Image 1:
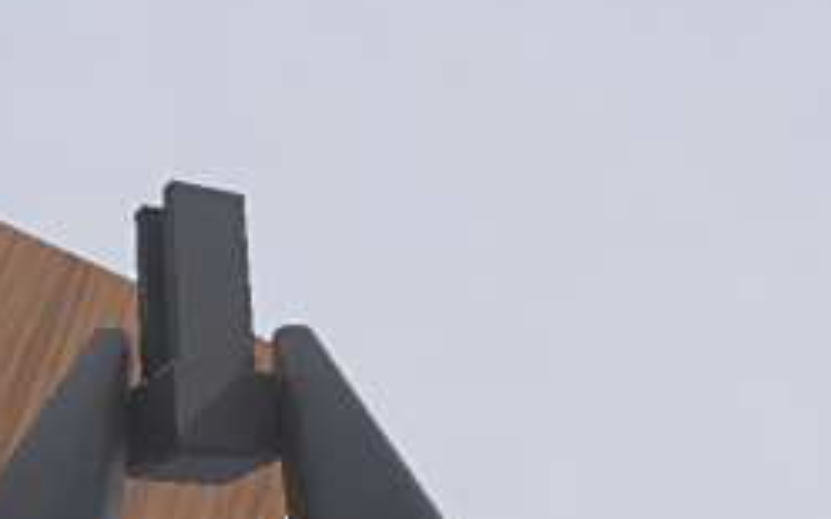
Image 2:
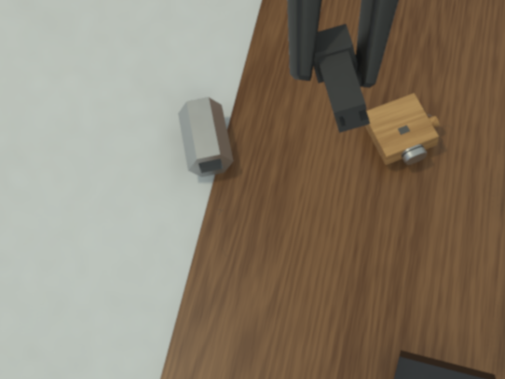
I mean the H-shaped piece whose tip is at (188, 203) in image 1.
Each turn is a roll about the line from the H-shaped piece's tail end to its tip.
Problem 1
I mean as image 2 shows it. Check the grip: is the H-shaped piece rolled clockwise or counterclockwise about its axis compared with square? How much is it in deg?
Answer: Counterclockwise, 29°
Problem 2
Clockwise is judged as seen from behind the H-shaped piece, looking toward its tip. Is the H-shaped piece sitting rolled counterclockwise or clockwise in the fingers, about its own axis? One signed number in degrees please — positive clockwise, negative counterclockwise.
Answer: 29
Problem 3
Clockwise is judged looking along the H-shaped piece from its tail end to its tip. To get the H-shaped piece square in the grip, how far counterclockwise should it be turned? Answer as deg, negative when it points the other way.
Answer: 29
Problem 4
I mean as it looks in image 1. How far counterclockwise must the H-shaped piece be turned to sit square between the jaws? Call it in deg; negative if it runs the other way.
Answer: 29
